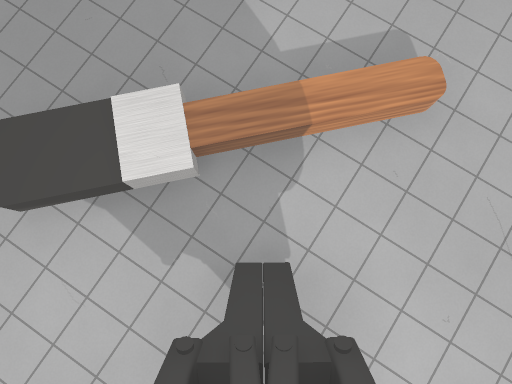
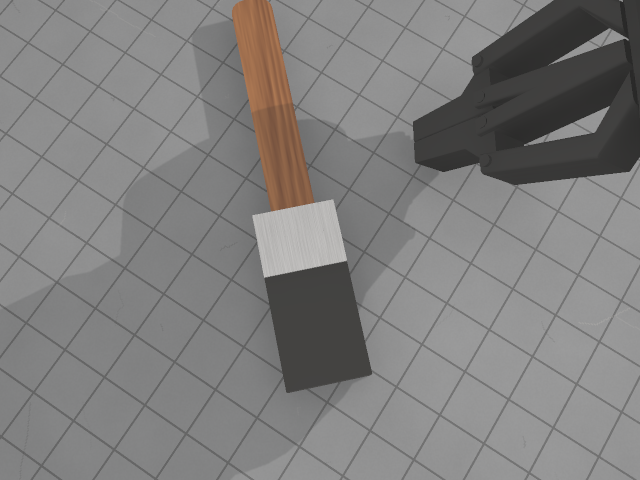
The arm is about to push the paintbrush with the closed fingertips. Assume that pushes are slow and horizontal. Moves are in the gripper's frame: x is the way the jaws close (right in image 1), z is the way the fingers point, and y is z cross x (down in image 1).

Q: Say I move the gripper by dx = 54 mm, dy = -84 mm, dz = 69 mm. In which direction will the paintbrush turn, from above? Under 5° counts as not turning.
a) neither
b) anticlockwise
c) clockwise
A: b

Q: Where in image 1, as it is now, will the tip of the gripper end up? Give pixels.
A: [392, 6]

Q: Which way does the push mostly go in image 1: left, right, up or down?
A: up

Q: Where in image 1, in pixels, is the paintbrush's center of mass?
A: [196, 129]
